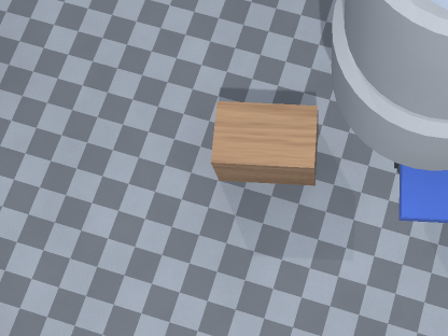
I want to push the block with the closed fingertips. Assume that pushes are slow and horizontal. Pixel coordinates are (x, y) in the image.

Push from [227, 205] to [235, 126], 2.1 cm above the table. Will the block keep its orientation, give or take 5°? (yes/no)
no
